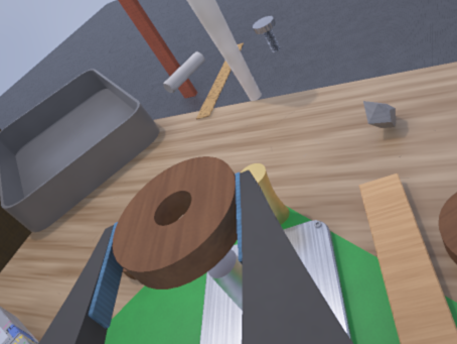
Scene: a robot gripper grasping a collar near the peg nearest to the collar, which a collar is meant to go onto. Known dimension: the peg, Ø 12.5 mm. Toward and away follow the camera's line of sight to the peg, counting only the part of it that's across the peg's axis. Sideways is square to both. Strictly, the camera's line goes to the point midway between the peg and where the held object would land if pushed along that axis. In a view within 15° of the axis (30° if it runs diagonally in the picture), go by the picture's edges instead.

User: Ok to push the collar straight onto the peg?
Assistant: Yes. It's lined up and straight, so guide it straight on.
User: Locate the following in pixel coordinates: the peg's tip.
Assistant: (221, 263)
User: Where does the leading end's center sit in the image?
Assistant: (188, 226)
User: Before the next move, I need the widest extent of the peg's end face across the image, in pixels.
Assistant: 34 px
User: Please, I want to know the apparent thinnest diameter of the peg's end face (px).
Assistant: 23 px
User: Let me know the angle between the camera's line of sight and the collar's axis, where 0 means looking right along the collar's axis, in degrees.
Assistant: 52 deg
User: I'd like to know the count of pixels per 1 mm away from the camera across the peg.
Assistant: 1.9
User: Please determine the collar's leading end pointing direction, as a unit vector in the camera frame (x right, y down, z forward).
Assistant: [0.43, 0.74, 0.53]
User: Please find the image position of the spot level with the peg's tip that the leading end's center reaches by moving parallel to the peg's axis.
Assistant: (220, 263)
